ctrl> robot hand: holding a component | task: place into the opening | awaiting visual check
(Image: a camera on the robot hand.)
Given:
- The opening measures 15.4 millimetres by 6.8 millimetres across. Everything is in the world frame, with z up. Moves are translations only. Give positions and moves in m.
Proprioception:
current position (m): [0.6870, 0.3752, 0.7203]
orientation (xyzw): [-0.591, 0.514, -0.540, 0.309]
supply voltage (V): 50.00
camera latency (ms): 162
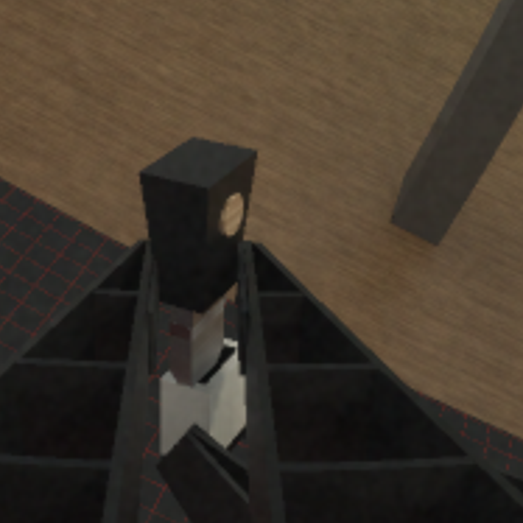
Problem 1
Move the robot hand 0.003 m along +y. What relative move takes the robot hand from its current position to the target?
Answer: [0.0000, 0.0030, 0.0000]
